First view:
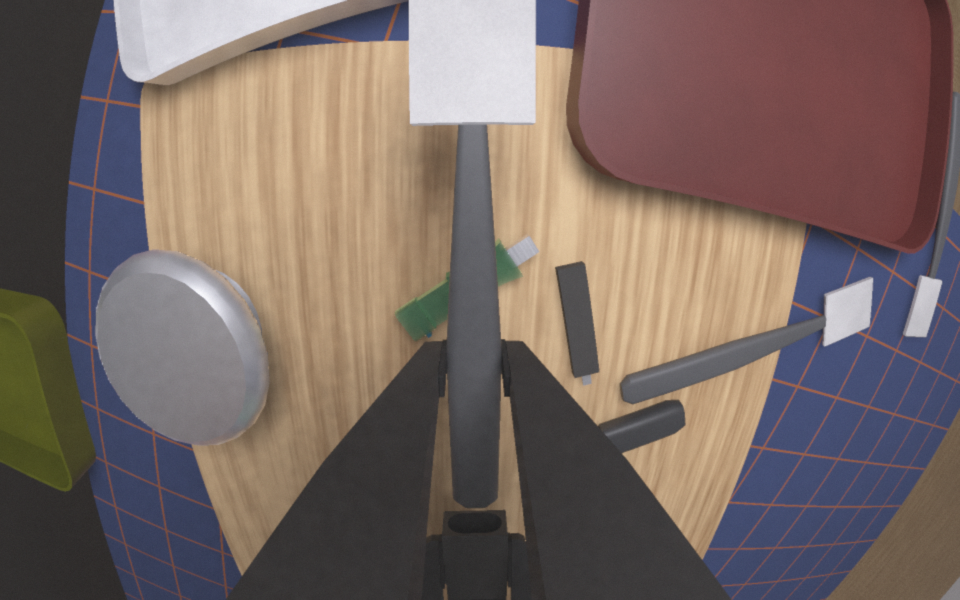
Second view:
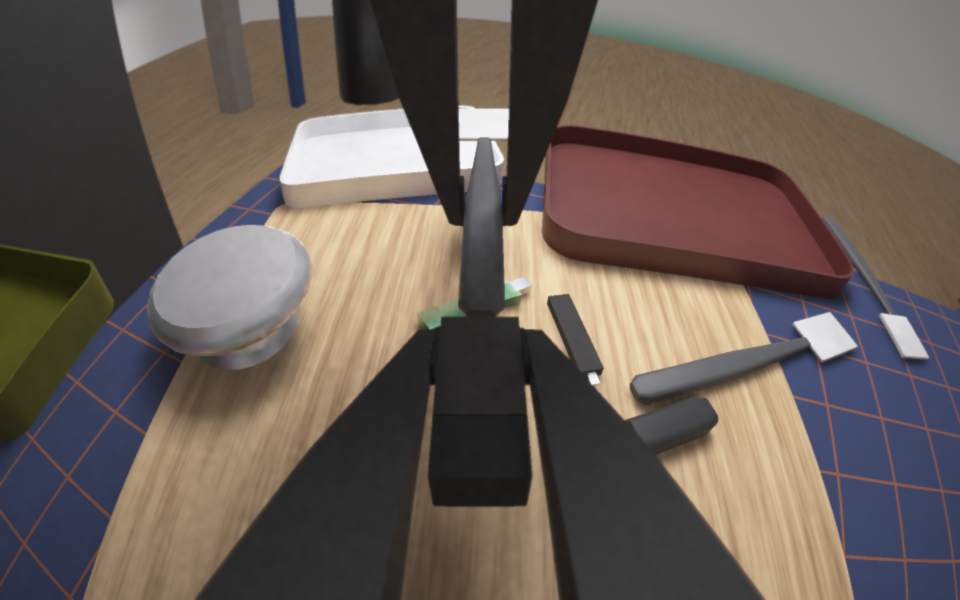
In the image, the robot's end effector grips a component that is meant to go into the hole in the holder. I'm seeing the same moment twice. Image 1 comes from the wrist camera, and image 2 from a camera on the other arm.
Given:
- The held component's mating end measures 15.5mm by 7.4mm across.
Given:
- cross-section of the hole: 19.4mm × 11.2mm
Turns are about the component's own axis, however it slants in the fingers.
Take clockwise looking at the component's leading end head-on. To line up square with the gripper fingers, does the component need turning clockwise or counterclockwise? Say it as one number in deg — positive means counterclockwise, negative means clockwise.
0
